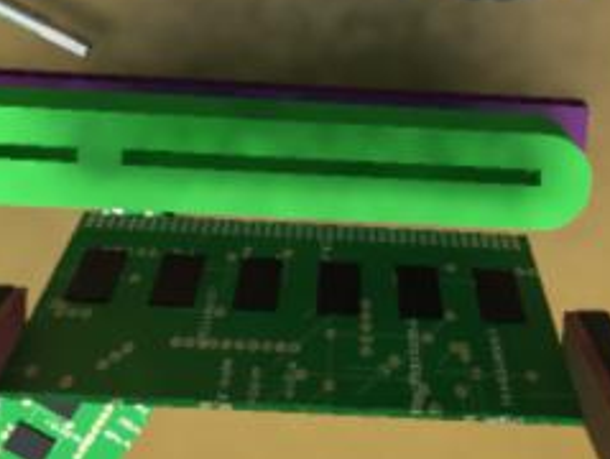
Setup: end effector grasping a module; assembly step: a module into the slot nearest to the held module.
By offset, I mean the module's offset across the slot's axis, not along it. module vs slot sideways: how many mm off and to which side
4.5 mm, left

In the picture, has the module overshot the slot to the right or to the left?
It has overshot to the left.

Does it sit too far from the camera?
Yes.

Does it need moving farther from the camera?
No.

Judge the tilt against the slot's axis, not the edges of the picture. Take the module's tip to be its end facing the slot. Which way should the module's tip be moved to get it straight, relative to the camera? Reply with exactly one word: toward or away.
away
